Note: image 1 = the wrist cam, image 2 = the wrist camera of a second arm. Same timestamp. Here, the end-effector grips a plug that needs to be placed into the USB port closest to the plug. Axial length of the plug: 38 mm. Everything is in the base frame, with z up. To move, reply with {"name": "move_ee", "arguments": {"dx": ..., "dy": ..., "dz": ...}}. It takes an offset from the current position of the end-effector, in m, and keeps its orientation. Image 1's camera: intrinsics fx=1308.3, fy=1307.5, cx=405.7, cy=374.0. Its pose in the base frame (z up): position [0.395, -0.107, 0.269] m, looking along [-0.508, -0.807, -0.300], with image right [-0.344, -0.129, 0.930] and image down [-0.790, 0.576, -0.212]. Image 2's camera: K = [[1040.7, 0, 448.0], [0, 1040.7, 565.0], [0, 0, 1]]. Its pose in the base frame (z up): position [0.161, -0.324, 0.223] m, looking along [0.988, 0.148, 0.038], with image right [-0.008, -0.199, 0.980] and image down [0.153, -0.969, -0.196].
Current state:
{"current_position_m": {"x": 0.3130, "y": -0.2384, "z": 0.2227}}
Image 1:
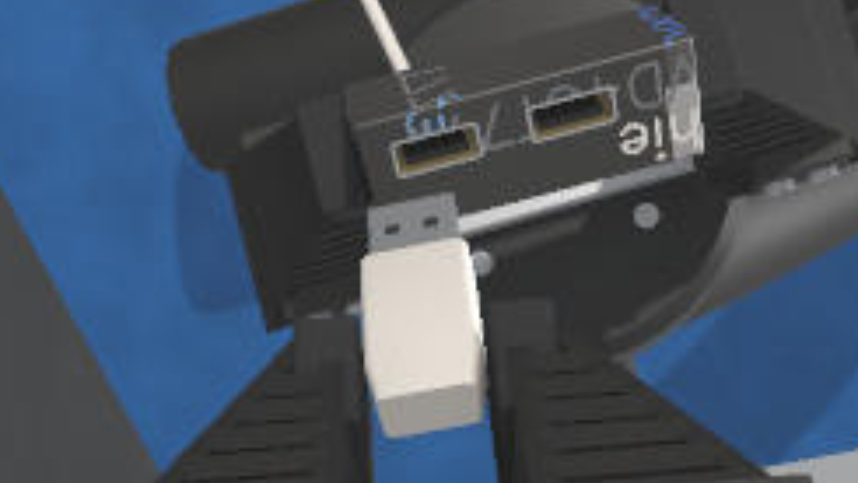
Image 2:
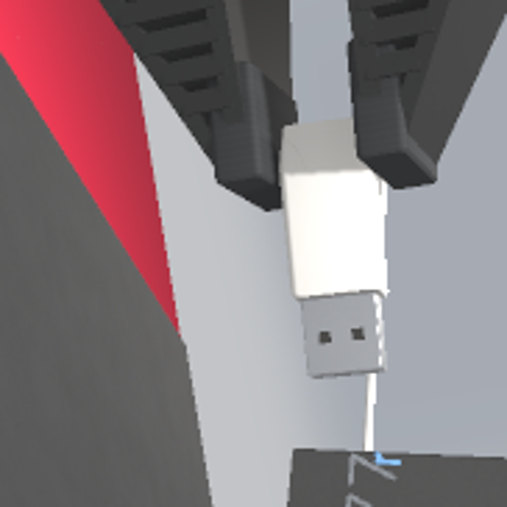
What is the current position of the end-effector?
{"x": 0.3130, "y": -0.2384, "z": 0.2227}
